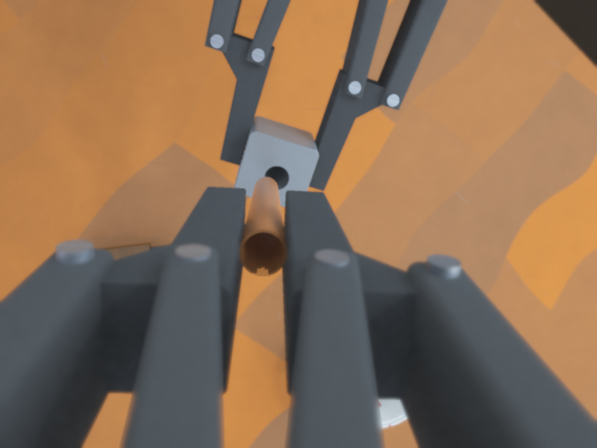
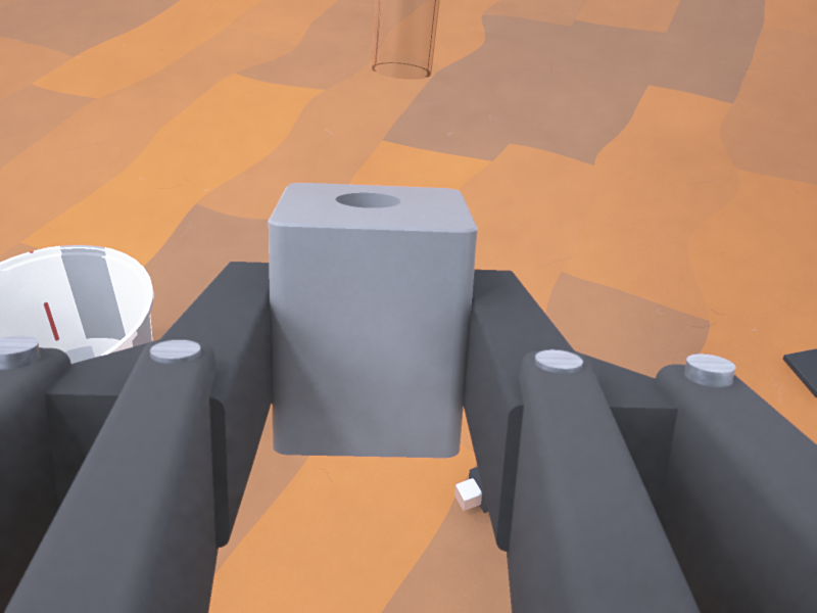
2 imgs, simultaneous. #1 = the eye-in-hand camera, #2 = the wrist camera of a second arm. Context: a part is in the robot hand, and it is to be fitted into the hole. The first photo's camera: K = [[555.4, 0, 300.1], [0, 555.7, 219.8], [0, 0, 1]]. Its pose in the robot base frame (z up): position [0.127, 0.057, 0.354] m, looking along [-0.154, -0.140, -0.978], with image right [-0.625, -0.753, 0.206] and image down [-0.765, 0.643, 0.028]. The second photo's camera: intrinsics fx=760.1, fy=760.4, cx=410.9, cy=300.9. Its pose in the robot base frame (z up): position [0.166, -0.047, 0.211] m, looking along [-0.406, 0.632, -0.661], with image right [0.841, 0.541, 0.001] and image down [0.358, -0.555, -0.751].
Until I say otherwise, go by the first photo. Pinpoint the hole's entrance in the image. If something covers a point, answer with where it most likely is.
(276, 178)
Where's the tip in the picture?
(266, 188)
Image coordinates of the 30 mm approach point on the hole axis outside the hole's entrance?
(277, 204)
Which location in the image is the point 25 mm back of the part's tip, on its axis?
(265, 198)
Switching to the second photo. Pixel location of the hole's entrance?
(368, 200)
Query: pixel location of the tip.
(401, 70)
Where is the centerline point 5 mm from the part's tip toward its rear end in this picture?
(404, 31)
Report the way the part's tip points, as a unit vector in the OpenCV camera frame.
[-0.10, 0.85, 0.51]
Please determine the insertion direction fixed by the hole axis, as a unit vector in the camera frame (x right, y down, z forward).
[-0.05, 0.93, 0.35]
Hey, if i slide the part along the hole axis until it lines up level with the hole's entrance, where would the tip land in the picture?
(396, 201)
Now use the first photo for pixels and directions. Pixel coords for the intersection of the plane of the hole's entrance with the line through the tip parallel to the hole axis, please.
(266, 174)
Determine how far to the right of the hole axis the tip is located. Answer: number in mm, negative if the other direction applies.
-3.7
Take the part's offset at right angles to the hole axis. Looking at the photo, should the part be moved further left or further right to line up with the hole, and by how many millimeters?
Further right, 3.7 mm
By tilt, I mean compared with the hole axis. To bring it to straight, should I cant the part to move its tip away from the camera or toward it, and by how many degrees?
Tip toward the camera, 11°
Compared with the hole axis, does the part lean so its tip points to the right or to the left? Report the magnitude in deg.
0°
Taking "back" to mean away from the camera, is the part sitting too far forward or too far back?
too far forward
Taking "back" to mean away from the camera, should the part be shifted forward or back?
back
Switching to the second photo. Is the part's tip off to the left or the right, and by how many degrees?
The left, 3°
